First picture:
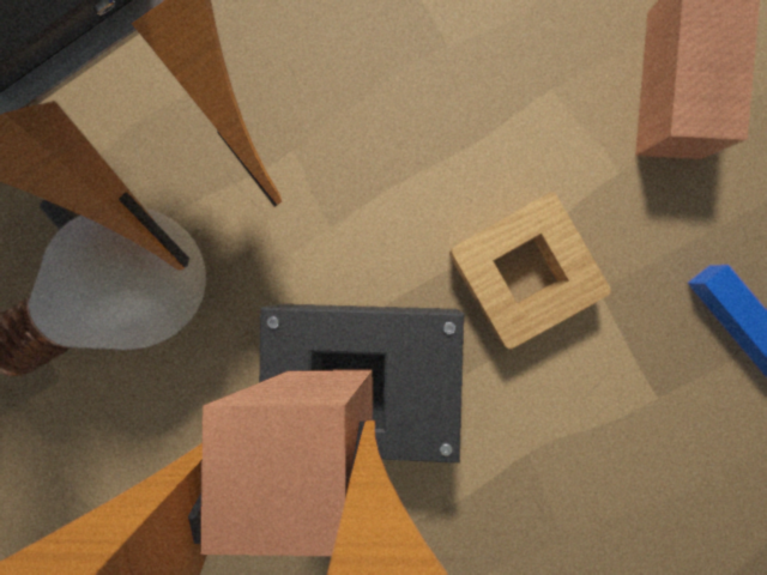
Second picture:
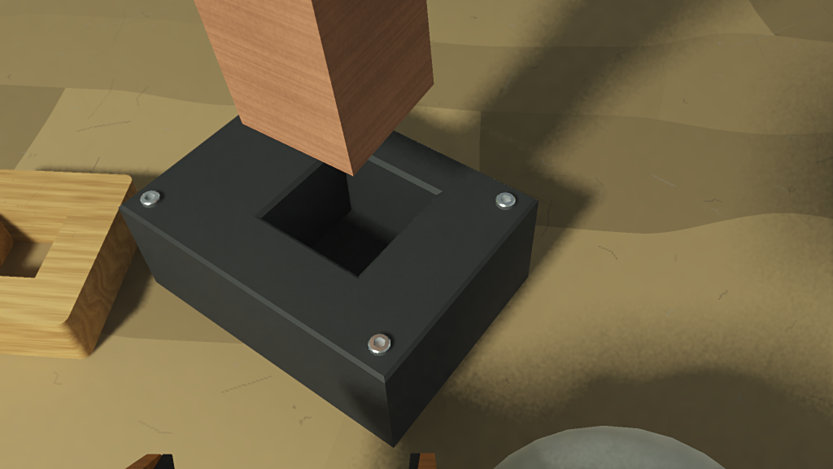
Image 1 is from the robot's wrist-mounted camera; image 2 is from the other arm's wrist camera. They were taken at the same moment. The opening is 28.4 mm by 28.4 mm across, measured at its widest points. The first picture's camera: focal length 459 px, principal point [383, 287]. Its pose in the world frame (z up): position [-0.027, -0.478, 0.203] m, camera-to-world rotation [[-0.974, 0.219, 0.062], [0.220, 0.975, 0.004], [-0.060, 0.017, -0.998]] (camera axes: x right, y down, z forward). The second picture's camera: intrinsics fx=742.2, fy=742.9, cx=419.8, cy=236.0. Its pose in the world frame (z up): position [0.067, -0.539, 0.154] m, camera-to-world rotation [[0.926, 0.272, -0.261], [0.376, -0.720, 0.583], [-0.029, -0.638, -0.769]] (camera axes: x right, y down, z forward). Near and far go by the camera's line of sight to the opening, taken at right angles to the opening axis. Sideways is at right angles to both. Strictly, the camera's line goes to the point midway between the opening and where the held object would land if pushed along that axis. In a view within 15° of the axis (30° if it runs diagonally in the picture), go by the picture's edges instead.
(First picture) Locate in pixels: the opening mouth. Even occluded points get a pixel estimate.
[346, 391]
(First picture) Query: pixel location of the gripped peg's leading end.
[329, 414]
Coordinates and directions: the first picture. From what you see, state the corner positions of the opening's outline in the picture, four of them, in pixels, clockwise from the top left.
[310, 352], [385, 355], [383, 429], [309, 426]
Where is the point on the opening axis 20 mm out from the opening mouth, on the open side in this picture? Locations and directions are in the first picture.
[338, 405]
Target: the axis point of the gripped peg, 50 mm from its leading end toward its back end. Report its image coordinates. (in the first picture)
[287, 462]
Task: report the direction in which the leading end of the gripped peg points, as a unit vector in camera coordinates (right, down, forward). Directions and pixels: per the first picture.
[0.06, 0.07, 1.00]
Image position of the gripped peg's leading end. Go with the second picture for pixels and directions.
[338, 103]
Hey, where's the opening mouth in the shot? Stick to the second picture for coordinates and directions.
[349, 203]
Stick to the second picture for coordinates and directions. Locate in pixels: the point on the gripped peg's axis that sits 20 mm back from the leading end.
[319, 20]
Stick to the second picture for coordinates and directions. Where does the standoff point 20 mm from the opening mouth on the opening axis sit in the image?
[339, 138]
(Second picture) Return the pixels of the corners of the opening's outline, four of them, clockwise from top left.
[260, 215], [341, 143], [436, 192], [357, 273]
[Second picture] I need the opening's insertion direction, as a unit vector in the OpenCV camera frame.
[0.03, 0.64, 0.77]
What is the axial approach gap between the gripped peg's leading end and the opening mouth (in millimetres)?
30 mm
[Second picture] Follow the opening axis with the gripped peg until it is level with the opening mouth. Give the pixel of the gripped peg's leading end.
[353, 205]
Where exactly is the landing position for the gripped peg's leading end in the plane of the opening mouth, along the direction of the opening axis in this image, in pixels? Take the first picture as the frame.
[343, 391]
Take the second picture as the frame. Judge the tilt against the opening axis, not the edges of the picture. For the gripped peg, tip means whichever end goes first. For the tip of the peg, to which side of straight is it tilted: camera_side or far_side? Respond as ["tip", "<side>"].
["tip", "far_side"]
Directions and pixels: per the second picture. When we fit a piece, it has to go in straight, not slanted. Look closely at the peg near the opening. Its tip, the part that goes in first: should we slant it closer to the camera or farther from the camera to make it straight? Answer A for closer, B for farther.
A
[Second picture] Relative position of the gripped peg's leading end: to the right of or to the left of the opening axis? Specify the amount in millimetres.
right, 1 mm
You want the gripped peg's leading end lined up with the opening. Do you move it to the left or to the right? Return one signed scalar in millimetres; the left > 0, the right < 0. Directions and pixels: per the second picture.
+1
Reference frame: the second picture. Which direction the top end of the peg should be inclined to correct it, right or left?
It should be inclined to the right.
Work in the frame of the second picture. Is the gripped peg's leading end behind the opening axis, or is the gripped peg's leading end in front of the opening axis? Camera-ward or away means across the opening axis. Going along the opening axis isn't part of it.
in front
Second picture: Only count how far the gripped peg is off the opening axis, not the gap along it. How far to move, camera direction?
1 mm away from the camera.
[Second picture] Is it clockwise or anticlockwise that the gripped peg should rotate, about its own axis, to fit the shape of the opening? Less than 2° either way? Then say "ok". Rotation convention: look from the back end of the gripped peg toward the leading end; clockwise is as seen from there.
clockwise
